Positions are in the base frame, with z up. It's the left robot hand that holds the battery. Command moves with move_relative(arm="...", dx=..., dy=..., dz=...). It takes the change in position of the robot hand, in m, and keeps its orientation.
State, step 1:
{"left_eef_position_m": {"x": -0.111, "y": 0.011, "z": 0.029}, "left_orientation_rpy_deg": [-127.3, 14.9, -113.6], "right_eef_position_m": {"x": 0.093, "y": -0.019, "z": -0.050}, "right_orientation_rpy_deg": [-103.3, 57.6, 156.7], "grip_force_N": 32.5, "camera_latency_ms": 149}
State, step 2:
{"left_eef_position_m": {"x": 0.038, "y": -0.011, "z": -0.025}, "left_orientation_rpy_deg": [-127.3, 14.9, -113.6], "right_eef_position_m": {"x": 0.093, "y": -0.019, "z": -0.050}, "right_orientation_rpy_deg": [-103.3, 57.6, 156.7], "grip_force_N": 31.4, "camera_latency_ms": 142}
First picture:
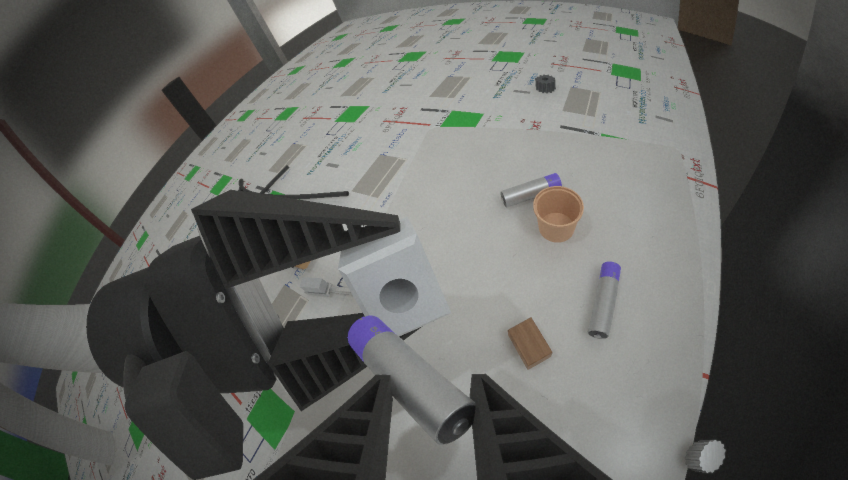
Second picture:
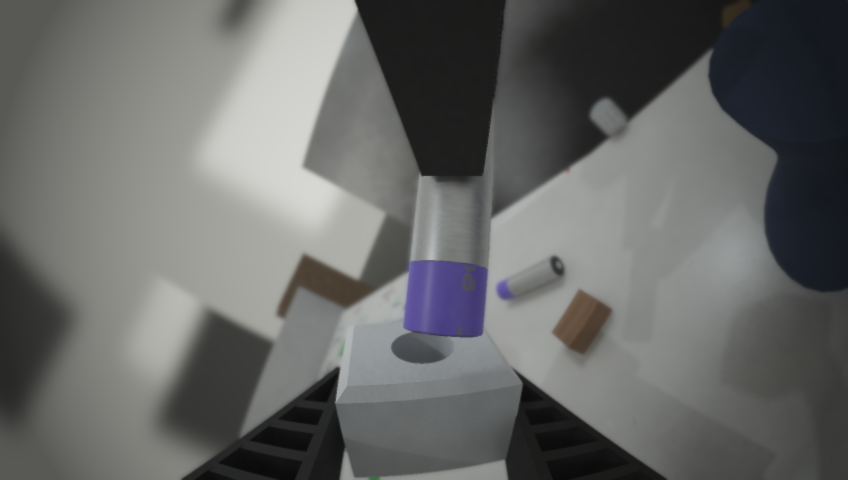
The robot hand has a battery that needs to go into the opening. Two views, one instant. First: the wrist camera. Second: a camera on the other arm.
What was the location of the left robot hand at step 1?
{"x": -0.111, "y": 0.011, "z": 0.029}
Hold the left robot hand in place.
move_relative(arm="left", dx=0.000, dy=0.000, dz=0.000)
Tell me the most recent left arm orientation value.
[-127.3, 14.9, -113.6]
